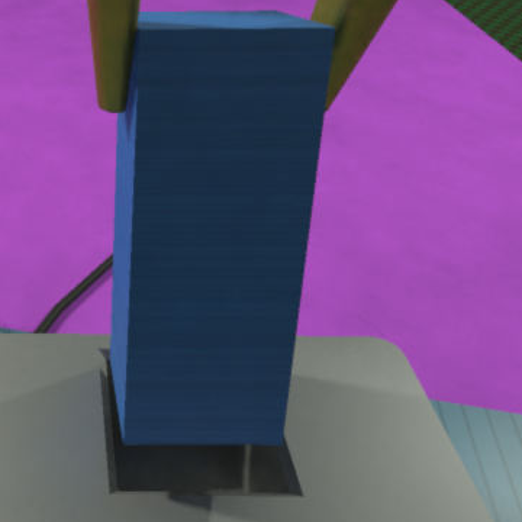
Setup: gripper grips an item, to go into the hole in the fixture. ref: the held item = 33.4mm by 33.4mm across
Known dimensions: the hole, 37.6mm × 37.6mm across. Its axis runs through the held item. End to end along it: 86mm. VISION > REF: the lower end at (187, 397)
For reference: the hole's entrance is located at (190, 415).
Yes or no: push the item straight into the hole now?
No. Swing the item's back end 5° right and 15° closer to the camera, pivoting on its lower end. Then guide it straight in.
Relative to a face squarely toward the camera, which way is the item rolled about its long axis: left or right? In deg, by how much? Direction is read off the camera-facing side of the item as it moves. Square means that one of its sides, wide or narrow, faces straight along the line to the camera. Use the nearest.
13° right
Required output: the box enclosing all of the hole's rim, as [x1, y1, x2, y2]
[106, 354, 291, 488]
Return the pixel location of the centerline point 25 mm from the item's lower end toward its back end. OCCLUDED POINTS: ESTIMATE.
(194, 301)
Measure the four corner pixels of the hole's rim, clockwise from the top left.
(106, 354), (251, 355), (291, 488), (118, 485)
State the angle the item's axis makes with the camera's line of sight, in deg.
56
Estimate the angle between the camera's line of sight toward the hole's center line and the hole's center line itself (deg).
39
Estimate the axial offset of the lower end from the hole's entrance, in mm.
6
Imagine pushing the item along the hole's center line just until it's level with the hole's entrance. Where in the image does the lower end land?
(184, 414)
